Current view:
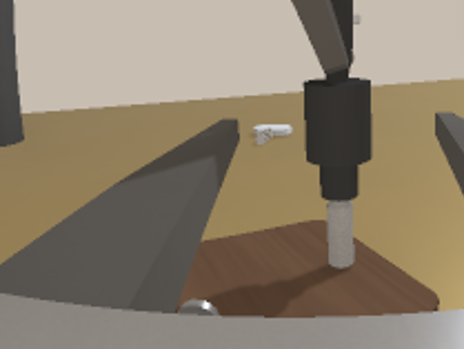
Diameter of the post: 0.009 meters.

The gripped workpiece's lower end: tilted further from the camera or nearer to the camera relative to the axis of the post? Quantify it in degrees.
0°
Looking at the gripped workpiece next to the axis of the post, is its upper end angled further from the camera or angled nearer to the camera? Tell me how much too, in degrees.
0°
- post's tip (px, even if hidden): [339, 199]
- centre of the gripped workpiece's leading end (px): [339, 195]
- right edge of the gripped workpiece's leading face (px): [358, 194]
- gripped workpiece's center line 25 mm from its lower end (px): [338, 123]
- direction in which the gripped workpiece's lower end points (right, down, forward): [0.03, 0.99, 0.13]
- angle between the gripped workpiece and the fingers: 17°
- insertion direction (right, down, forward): [0.03, 0.99, 0.13]
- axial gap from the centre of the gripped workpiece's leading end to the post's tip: 1.3 mm
